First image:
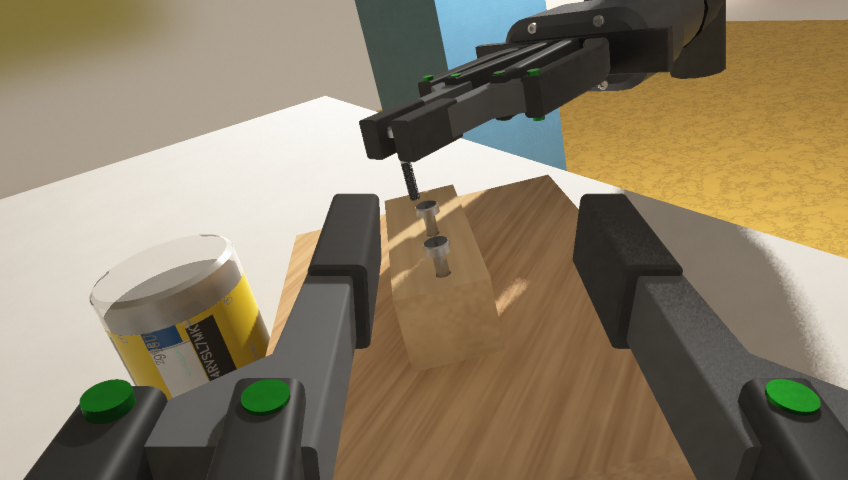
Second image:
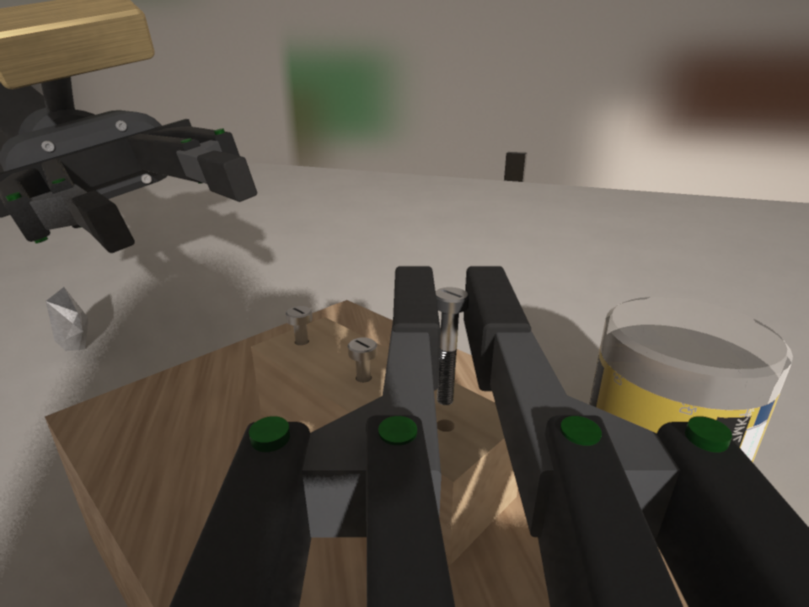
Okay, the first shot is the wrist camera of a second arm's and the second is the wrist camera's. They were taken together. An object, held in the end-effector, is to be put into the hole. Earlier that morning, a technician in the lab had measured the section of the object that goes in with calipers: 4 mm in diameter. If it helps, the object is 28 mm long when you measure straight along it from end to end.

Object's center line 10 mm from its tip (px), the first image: (408, 173)
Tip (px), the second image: (445, 400)
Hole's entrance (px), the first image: (425, 202)
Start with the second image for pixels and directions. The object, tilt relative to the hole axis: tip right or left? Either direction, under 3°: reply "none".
none
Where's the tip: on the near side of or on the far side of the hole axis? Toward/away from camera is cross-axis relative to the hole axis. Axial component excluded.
Far side
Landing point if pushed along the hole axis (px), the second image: (444, 413)
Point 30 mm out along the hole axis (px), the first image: (406, 124)
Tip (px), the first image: (415, 198)
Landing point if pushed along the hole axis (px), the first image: (417, 207)
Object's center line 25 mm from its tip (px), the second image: (450, 304)
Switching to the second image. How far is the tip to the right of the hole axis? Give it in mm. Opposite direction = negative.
-0.4
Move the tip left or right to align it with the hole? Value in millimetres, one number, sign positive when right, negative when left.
0.4
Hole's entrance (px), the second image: (445, 425)
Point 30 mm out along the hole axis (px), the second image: (450, 307)
